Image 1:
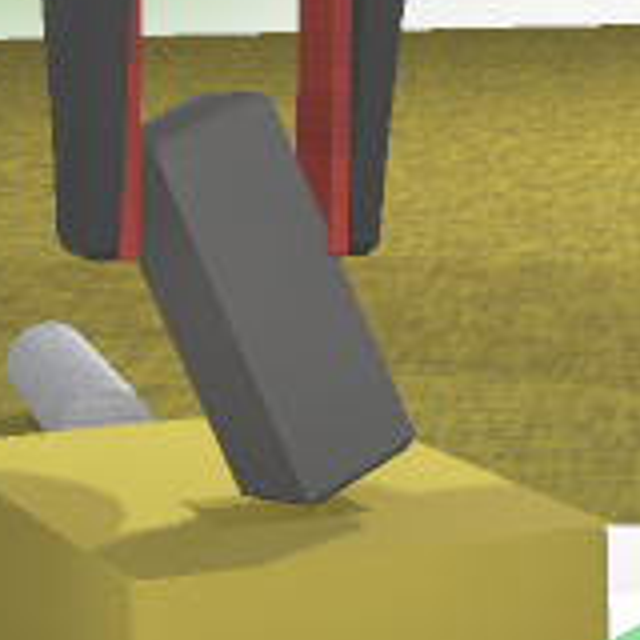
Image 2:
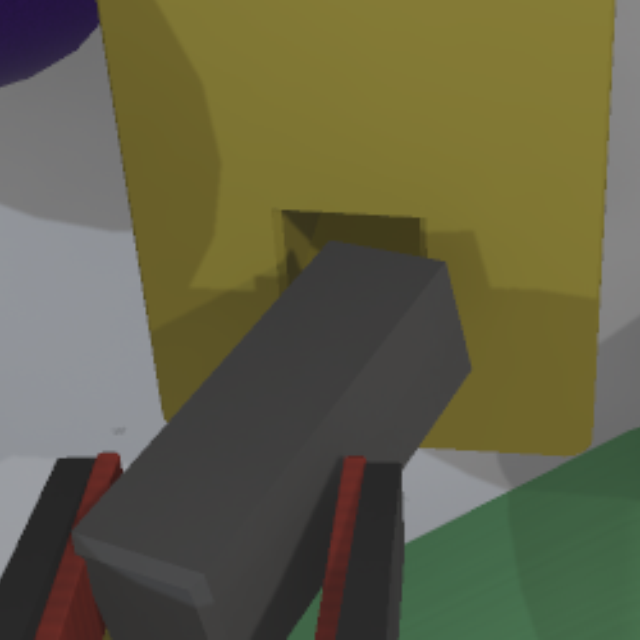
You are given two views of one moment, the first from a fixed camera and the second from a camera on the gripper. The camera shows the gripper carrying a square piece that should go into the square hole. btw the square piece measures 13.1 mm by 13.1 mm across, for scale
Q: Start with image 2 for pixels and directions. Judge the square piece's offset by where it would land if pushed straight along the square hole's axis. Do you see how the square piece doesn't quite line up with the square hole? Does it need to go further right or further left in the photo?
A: It needs to go further left.
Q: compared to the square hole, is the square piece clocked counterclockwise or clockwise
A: counterclockwise
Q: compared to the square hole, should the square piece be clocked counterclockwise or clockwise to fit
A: clockwise
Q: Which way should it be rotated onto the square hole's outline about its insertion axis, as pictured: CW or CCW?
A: CW
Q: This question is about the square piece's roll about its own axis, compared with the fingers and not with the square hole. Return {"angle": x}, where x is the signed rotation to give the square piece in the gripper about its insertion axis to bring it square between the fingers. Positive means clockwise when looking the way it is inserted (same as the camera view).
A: {"angle": 12}
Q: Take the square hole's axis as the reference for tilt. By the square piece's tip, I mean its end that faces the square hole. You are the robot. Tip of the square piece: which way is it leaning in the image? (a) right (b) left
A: a
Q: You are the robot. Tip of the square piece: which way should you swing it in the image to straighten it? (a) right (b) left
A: b
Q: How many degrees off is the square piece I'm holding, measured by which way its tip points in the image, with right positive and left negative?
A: 21°
